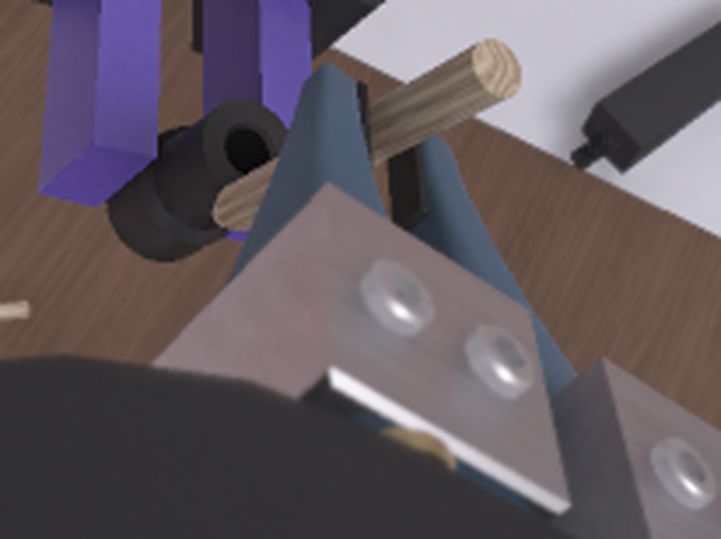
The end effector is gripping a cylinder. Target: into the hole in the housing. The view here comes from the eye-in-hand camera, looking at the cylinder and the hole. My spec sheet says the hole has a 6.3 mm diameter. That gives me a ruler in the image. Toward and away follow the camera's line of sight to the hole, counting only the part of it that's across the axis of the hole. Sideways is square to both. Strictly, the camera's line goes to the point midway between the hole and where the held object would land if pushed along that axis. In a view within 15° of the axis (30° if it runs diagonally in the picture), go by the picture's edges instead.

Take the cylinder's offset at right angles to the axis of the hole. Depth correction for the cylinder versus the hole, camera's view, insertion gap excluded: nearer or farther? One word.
farther
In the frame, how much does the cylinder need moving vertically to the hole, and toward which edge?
5.3 mm, toward the top edge
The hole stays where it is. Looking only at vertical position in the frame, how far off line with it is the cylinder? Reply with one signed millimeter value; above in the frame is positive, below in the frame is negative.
-5.3 mm
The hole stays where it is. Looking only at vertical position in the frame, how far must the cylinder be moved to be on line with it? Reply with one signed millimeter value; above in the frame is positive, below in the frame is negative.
+5.3 mm
